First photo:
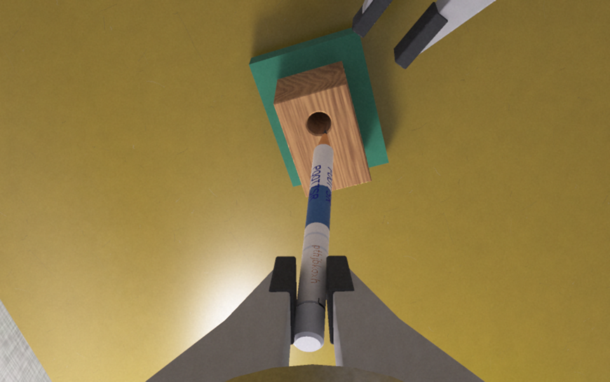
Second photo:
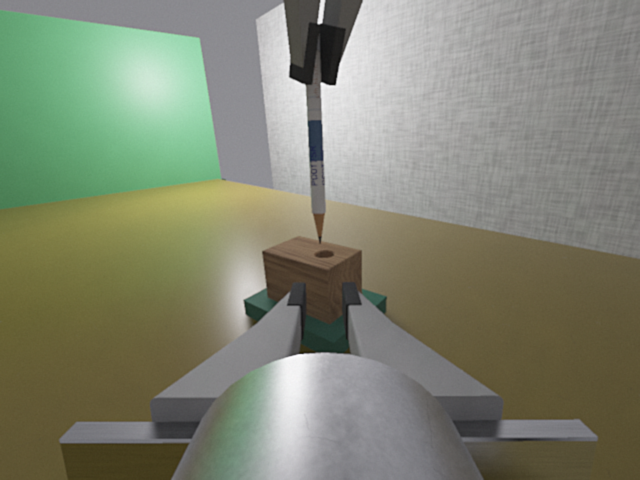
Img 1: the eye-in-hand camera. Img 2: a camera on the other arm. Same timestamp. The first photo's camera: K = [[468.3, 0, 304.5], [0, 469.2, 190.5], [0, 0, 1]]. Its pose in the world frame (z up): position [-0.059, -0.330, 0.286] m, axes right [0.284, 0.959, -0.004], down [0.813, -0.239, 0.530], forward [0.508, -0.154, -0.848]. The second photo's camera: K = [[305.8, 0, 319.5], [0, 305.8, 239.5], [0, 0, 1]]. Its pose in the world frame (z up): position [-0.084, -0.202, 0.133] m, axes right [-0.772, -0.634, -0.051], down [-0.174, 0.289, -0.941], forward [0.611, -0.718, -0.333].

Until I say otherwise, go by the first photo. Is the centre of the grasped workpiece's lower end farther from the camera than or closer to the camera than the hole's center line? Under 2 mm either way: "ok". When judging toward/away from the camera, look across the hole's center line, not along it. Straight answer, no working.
ok
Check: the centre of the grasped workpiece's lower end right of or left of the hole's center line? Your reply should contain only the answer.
Right
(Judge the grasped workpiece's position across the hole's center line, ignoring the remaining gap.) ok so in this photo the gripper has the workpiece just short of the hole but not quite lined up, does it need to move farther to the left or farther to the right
farther to the left
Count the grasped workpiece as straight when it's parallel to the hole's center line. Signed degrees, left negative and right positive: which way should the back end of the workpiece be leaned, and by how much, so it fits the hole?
+5°
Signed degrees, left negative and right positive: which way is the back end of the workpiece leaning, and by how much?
-5°
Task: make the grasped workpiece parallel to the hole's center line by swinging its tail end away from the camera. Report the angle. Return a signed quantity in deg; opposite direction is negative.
-5
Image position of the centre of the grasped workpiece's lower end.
(325, 130)
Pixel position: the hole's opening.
(319, 123)
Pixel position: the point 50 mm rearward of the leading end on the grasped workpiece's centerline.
(320, 188)
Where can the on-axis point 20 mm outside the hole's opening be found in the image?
(320, 140)
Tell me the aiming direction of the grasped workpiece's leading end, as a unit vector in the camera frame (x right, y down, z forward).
[0.08, -0.60, 0.79]
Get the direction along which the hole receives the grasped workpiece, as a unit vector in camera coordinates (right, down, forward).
[0.00, -0.53, 0.85]
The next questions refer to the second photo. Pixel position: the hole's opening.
(324, 254)
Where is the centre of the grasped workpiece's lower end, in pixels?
(320, 243)
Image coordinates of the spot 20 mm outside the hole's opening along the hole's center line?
(323, 226)
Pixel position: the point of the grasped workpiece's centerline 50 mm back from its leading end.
(316, 168)
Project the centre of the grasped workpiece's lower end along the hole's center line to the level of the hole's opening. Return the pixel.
(320, 255)
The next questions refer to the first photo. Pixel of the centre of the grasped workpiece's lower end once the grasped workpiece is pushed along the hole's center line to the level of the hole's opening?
(324, 124)
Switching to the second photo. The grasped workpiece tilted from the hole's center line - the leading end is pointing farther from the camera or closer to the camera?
Closer
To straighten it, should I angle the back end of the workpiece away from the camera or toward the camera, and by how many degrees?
Toward the camera, 7 degrees
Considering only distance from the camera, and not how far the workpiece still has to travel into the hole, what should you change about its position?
Move it farther from the camera
